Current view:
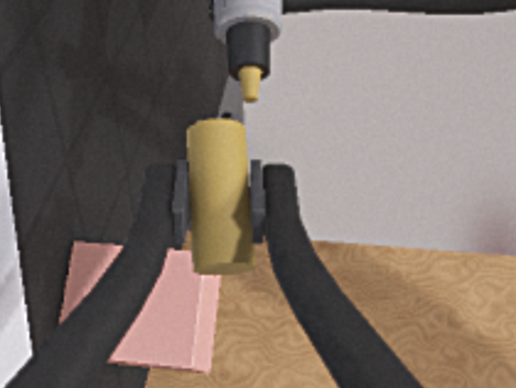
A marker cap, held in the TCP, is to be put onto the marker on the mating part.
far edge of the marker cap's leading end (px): (216, 140)
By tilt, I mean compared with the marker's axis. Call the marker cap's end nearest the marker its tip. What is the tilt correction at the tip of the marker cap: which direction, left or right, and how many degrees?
Right, 3°
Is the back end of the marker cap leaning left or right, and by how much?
Right, 3°
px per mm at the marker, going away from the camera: 2.2
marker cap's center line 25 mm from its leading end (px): (222, 246)
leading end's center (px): (215, 129)
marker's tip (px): (250, 100)
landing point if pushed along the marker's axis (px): (215, 116)
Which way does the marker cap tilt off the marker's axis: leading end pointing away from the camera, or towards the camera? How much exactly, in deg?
towards, 3°
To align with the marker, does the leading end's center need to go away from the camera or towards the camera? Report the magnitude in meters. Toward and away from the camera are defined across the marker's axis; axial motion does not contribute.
towards, 0.0077 m
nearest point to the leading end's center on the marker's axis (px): (250, 113)
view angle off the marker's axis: 64°
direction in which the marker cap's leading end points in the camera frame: [-0.06, -0.92, 0.38]
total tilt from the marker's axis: 4°
